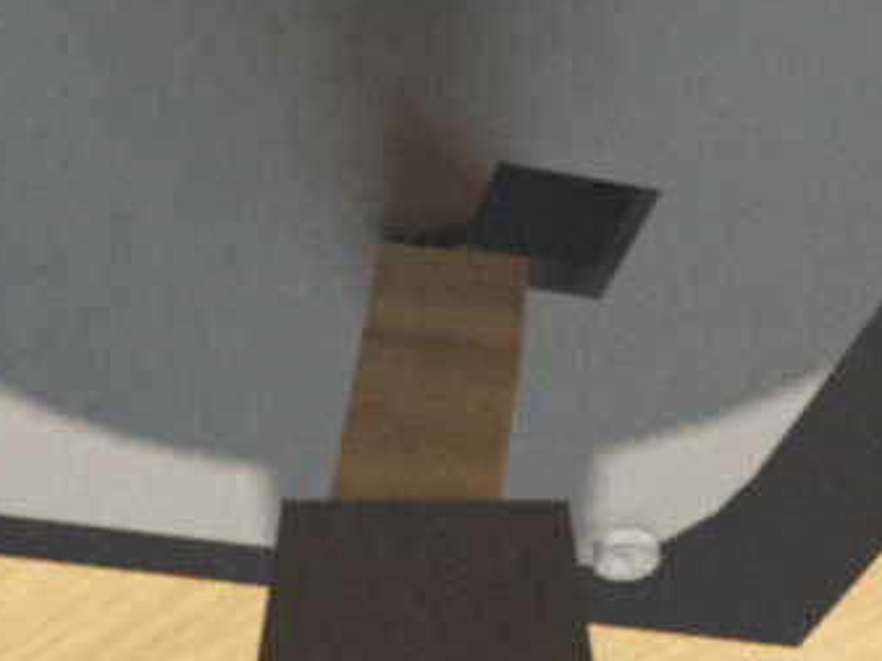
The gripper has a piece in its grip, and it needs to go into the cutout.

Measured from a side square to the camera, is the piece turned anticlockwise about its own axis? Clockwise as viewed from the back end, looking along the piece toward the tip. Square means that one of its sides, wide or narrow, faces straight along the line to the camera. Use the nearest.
Yes

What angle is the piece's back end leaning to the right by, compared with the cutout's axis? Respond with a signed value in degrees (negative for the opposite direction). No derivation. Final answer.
-11

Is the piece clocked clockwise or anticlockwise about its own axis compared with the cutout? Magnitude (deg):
17° anticlockwise

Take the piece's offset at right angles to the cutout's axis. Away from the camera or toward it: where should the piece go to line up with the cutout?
Toward it

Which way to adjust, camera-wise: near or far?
Near.
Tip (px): [453, 295]
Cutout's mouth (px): [551, 233]
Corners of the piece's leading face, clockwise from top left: [380, 239], [529, 254], [523, 349], [383, 334]
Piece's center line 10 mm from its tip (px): [431, 428]
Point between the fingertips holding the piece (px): [425, 594]
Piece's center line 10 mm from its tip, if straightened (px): [463, 429]
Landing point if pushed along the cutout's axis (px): [453, 284]
